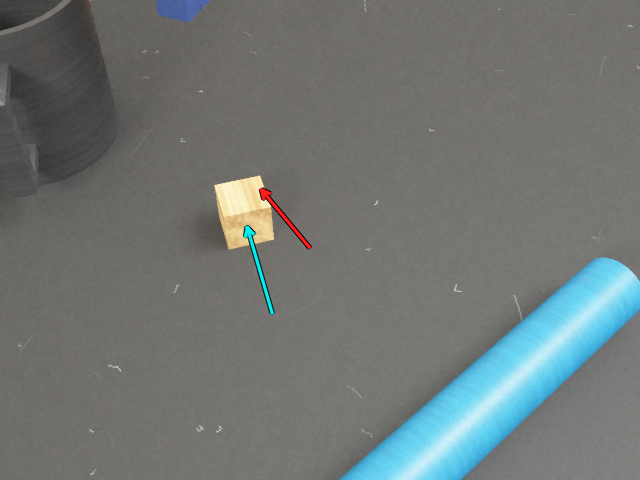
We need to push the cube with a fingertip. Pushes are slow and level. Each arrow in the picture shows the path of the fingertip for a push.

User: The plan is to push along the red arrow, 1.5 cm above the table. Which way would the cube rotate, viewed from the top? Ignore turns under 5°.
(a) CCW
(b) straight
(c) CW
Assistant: a
